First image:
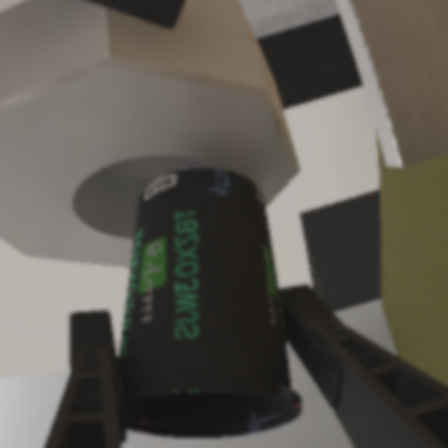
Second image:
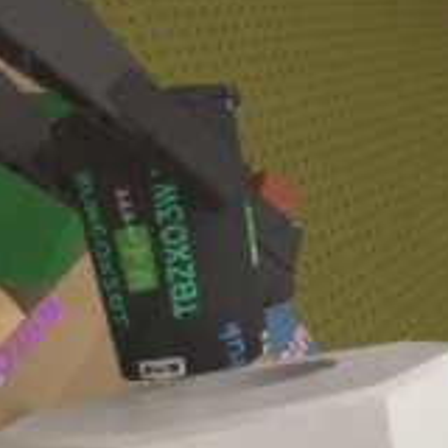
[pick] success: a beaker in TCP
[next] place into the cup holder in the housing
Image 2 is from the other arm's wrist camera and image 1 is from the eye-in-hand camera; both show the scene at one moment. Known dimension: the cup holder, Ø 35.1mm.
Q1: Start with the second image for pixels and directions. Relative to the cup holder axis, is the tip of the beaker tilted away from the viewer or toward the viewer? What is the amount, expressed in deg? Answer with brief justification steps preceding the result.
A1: If it were straight, the beaker would be seen about 87° from end-on
It's seen about 80° from end-on
Its tail end leans 87 - 80 = 7° toward the viewer, so its tip points away from the viewer
So: away, 7°
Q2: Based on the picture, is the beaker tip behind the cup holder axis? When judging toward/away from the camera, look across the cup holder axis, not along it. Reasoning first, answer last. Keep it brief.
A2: The second image: tip at (195, 360), cup holder at (238, 380)
The first image: tip at (201, 207), cup holder at (150, 201)
Let g be the gap along the axis, d the offset away from the second image's camera, and s the offset to the right in the second image
s ≈ -7.0 mm
In the second image it looks 5.0 mm out along the axis: 1.0 g + 0.09 d = 5.0
In the first image it looks 11.0 mm across the axis (right is positive): 0.89 d - 0.45 s = 11.0
Solving: g = 4.2 mm, d = 8.8 mm
So: yes
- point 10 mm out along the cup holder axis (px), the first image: (153, 240)
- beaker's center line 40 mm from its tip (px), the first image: (202, 382)
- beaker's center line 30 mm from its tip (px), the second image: (163, 201)
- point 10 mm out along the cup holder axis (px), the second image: (227, 323)
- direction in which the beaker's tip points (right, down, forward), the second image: [0.20, 0.98, 0.00]
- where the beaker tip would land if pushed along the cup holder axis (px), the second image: (199, 383)
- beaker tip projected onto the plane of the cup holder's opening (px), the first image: (198, 191)
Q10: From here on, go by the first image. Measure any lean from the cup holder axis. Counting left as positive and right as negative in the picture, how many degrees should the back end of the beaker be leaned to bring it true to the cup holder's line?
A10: -6°
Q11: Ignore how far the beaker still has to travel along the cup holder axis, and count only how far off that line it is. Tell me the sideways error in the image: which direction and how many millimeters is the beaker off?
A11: Right, 11.1 mm
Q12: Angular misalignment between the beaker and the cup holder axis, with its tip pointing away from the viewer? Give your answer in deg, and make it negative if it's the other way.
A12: 4
